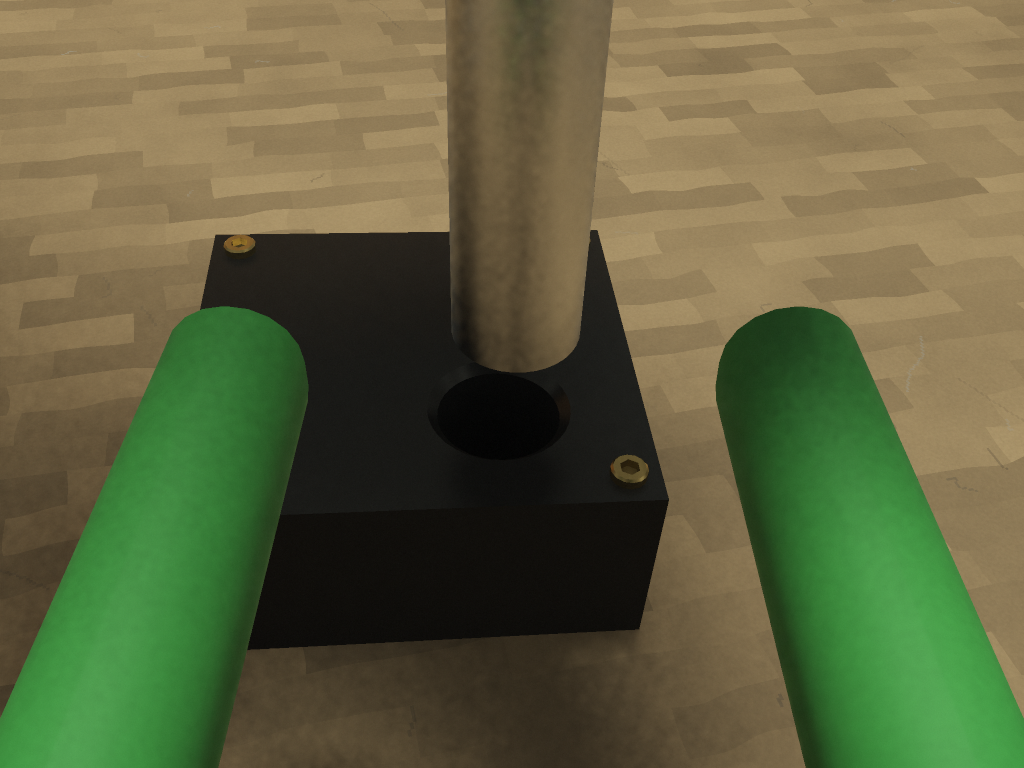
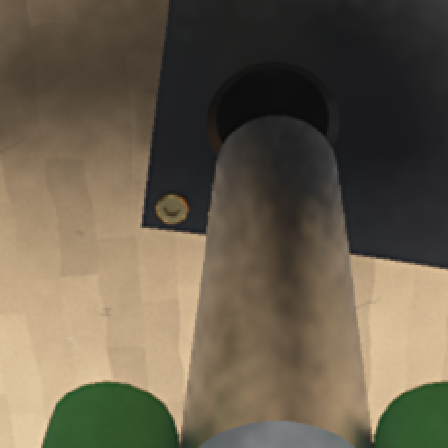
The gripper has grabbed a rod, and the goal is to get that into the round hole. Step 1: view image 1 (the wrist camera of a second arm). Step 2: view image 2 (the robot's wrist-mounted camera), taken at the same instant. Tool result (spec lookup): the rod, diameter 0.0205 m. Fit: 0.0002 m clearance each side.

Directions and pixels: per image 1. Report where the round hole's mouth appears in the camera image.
[499, 407]
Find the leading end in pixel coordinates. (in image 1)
[515, 327]
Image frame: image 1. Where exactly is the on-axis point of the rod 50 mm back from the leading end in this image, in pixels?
[527, 28]
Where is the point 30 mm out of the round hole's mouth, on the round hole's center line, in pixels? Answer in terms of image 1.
[506, 264]
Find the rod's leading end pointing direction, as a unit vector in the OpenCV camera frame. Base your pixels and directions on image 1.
[-0.03, 0.71, 0.71]
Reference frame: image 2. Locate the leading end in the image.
[276, 171]
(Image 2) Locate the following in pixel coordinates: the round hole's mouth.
[273, 124]
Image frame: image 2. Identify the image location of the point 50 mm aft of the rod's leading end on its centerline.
[276, 321]
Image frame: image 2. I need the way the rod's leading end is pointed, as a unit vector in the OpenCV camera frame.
[0.00, -0.62, 0.78]
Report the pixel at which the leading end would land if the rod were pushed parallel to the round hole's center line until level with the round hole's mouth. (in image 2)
[273, 134]
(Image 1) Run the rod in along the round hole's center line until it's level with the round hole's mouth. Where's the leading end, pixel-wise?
[510, 405]
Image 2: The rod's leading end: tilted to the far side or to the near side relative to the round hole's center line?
Far side
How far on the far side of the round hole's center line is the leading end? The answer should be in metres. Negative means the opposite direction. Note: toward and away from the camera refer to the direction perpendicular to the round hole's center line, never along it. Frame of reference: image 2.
0.002
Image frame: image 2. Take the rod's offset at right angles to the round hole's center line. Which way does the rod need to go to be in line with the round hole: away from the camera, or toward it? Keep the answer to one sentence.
It needs to go toward the camera.
